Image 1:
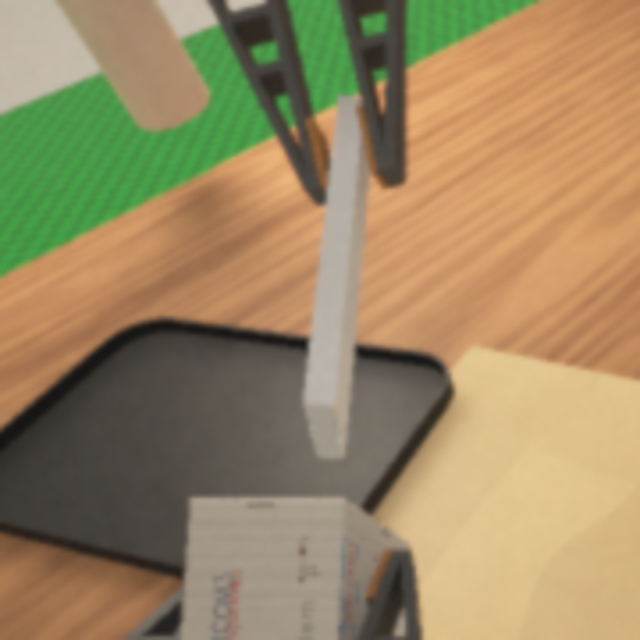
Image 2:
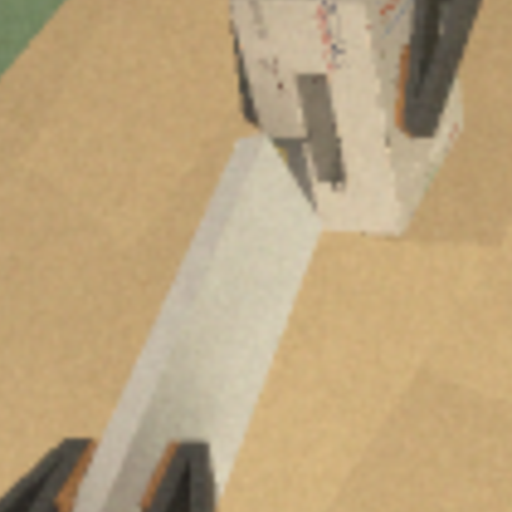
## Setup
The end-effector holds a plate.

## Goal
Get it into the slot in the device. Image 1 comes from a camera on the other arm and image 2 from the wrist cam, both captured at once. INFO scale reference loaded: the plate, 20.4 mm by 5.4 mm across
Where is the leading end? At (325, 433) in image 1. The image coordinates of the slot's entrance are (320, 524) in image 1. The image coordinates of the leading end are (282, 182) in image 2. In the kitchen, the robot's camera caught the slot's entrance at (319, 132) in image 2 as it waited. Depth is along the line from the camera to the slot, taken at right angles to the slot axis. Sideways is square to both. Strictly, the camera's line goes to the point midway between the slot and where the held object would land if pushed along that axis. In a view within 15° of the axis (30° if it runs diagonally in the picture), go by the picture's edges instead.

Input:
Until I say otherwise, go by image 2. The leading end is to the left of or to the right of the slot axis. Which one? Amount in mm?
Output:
0 mm
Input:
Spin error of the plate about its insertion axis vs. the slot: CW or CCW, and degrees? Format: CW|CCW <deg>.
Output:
CCW 12
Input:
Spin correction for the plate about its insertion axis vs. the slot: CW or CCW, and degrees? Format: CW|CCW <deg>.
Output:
CW 12
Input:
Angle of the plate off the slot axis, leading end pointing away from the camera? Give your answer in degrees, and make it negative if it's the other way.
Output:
-8
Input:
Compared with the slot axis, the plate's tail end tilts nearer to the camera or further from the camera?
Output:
Further
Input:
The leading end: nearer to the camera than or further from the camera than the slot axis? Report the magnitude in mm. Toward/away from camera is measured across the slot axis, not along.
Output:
0 mm
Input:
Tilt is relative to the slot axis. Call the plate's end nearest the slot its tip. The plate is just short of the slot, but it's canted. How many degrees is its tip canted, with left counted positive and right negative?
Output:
+10°
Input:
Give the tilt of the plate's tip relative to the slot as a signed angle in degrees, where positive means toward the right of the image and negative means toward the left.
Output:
-10°
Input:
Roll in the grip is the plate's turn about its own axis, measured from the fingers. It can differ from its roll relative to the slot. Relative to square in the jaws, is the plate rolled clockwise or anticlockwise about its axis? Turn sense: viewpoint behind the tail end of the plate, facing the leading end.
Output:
Anticlockwise
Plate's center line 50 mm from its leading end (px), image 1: (345, 229)
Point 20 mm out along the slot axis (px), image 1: (325, 422)
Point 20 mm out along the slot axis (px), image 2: (277, 188)
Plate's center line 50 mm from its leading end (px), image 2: (183, 422)
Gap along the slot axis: 18 mm
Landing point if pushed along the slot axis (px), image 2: (319, 132)
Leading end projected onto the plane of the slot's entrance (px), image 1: (320, 524)
